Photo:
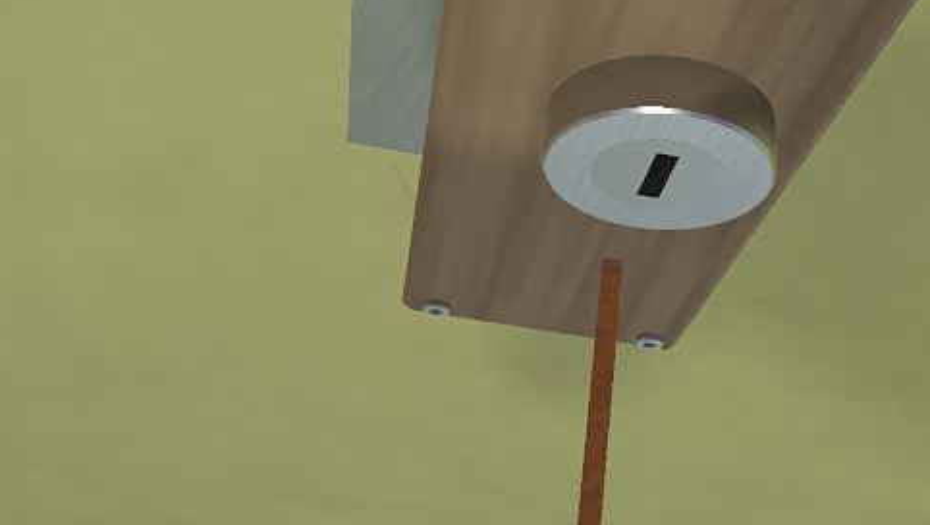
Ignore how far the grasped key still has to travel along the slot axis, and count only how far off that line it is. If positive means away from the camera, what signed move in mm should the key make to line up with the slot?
+0.7 mm

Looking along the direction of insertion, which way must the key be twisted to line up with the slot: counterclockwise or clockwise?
clockwise

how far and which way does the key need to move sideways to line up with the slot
4.1 mm right

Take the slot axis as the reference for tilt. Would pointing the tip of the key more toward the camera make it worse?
Yes

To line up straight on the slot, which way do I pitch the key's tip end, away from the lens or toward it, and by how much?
Away from the lens, 2°
